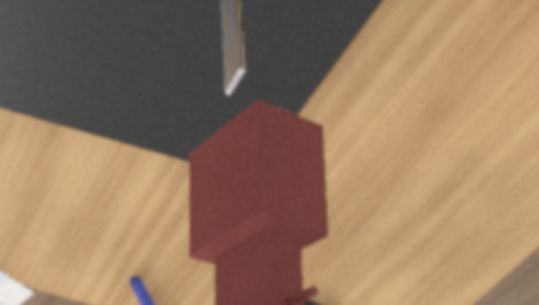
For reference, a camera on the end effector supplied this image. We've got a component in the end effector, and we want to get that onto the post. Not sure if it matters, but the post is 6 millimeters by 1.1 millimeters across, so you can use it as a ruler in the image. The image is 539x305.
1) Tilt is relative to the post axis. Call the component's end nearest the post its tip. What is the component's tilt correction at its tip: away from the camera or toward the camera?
The tip needs 13° away from the camera.

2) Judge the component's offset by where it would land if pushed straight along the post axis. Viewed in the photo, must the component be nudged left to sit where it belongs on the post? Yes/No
Yes

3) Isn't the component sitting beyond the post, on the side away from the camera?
No

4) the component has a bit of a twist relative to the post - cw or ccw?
cw

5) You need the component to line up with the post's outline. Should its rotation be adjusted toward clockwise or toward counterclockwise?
It should be adjusted toward counterclockwise.

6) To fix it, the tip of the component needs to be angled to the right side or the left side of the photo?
It needs to be angled to the left side.
